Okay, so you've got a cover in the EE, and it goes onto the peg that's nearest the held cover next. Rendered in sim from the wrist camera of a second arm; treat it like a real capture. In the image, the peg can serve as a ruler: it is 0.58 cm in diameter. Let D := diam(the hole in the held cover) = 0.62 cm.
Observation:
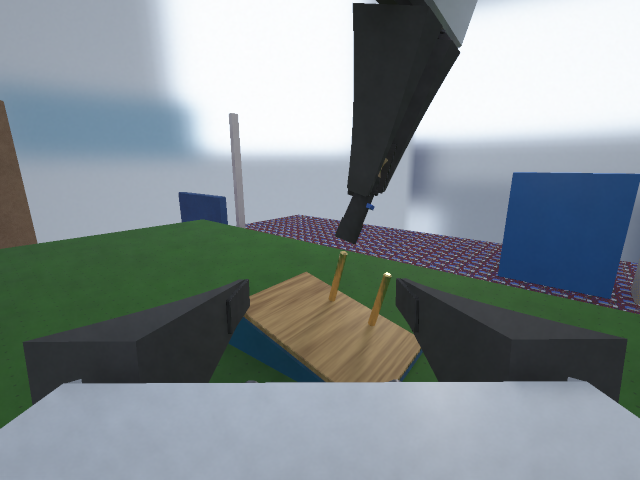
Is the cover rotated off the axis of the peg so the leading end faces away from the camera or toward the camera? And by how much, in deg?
toward, 19.2°
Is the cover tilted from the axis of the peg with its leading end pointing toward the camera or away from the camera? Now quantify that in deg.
toward, 19.2°
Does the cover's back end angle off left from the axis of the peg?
no
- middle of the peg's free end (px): [344, 252]
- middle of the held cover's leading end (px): [345, 240]
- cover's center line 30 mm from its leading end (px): [360, 204]
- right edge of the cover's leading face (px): [355, 244]
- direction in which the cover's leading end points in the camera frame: [-0.38, 0.92, 0.07]
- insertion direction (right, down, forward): [-0.20, 0.90, 0.38]
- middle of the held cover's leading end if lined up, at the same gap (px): [346, 242]
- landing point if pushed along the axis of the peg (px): [342, 249]
